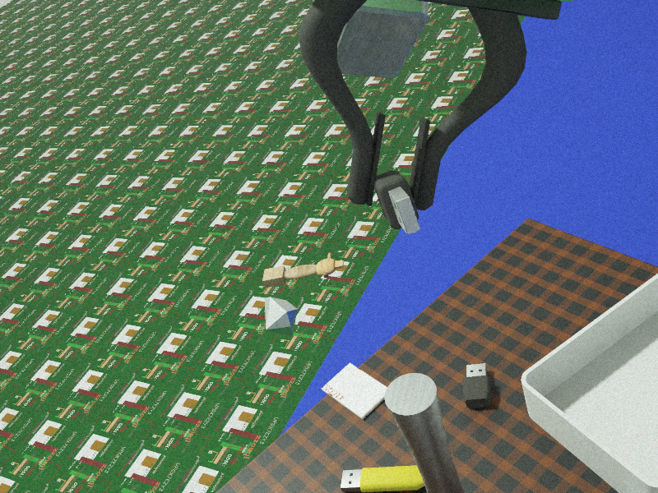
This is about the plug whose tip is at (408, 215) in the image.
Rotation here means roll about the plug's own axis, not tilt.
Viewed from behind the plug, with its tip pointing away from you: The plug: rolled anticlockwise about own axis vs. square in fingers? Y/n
no
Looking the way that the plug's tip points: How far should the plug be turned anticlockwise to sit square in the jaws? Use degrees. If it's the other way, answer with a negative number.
27.9
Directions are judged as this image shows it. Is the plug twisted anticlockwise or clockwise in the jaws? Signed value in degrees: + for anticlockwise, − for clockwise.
27.9
